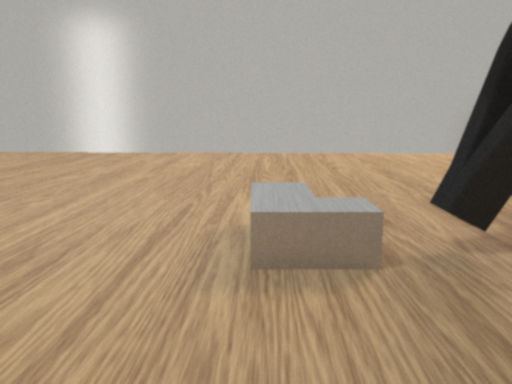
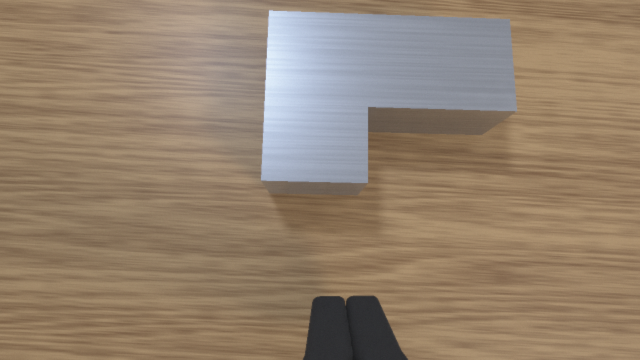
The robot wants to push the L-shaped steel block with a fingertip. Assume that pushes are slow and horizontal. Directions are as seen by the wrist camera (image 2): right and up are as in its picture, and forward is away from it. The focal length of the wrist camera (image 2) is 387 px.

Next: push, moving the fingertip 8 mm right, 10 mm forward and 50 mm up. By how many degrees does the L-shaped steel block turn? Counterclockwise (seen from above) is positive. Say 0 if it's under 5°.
0
